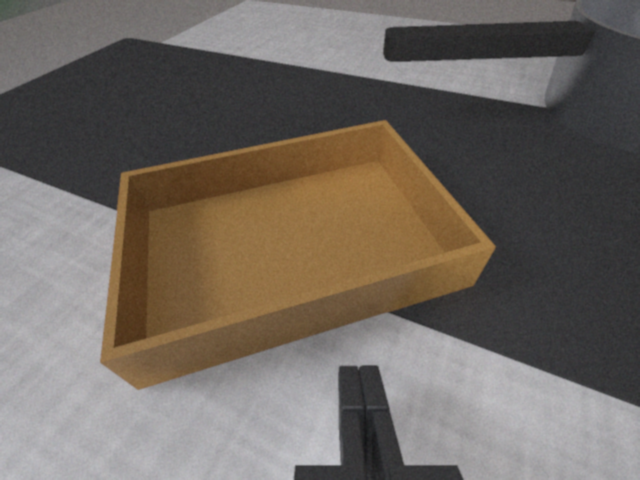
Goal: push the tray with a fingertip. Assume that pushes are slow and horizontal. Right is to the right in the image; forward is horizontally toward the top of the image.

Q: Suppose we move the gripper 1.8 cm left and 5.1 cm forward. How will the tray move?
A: It slides along with almost no turn.

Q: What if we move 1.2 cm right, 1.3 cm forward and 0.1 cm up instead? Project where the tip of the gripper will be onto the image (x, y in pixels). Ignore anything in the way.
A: (389, 359)

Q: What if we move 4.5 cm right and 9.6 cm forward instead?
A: (430, 205)
